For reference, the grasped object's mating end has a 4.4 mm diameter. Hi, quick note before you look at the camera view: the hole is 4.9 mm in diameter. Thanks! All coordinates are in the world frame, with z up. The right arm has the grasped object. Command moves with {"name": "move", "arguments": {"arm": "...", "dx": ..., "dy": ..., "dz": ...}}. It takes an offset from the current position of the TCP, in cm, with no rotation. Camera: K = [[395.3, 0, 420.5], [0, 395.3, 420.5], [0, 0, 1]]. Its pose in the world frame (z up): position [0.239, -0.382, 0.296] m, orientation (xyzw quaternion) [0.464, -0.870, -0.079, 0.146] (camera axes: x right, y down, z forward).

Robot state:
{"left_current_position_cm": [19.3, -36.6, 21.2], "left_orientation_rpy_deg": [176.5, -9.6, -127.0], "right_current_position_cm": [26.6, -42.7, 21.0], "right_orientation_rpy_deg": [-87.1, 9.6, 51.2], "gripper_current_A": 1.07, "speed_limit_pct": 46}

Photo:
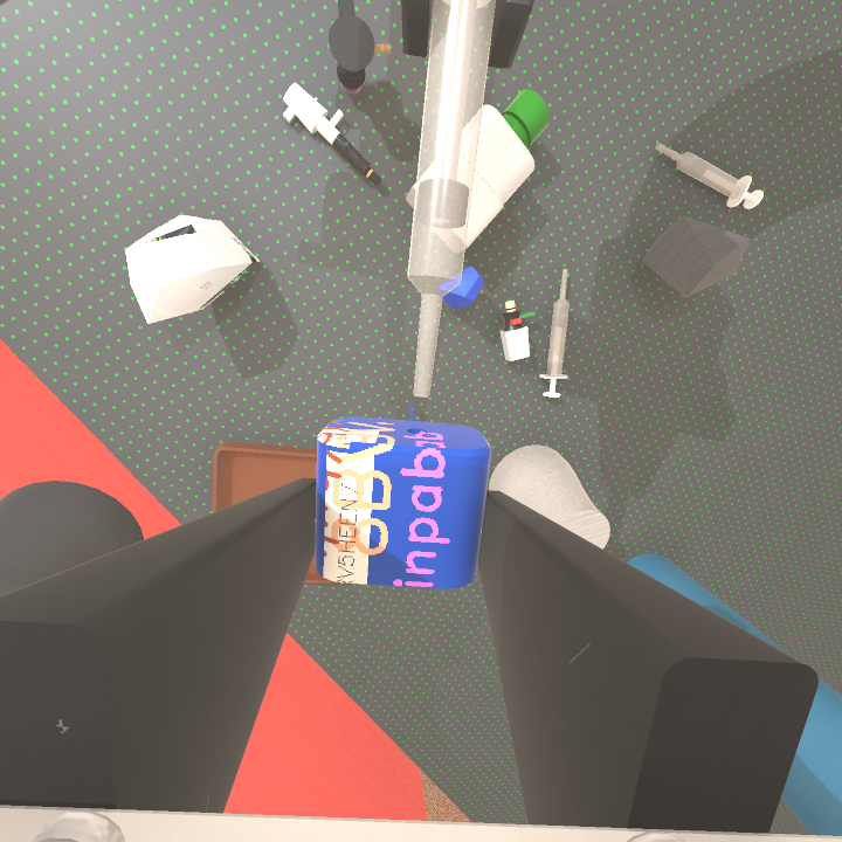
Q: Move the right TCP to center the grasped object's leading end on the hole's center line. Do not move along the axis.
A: {"name": "move", "arguments": {"arm": "right", "dx": 0.0, "dy": 0.0, "dz": -0.1}}

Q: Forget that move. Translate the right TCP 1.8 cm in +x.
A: {"name": "move", "arguments": {"arm": "right", "dx": 1.8, "dy": 0.0, "dz": 0.0}}
